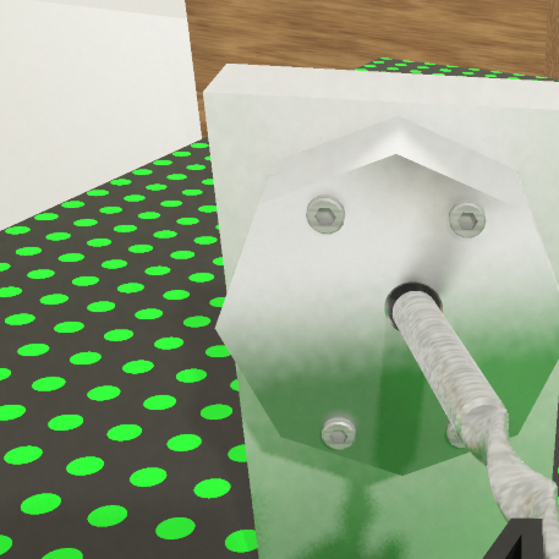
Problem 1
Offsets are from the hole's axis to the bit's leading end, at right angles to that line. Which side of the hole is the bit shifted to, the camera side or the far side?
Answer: The camera side, 0.8 mm.
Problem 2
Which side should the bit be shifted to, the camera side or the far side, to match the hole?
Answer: The far side, 0.8 mm.
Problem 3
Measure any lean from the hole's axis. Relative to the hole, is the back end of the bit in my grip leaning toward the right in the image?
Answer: Yes
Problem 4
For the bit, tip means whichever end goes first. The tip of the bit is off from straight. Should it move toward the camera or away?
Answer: toward
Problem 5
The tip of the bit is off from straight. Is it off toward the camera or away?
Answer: away
